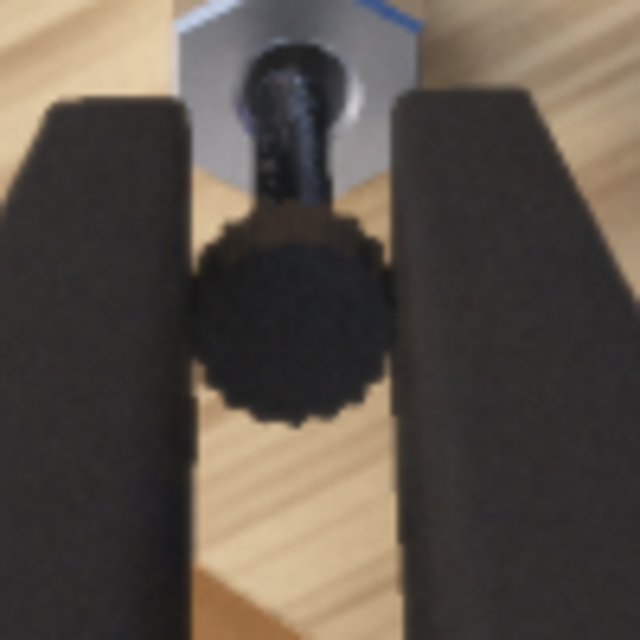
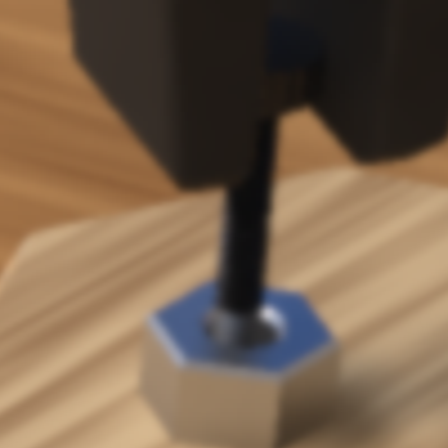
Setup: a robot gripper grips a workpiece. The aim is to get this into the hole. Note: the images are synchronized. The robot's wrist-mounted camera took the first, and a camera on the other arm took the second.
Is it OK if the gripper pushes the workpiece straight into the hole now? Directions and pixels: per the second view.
Yes. It's lined up and straight, so push it straight in.
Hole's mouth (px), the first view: (297, 95)
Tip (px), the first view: (291, 100)
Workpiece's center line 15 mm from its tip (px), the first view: (292, 304)
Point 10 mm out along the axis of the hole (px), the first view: (299, 223)
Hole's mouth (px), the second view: (243, 325)
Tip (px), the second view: (238, 305)
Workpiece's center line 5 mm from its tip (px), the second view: (245, 229)
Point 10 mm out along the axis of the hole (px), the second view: (257, 173)
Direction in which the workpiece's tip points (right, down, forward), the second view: [-0.04, 0.78, 0.63]
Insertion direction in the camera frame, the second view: [-0.04, 0.78, 0.63]
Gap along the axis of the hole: 0.12 cm
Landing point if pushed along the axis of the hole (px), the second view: (237, 322)
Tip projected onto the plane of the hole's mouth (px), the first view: (290, 86)
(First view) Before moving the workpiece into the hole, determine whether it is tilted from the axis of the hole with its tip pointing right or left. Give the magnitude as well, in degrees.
0°
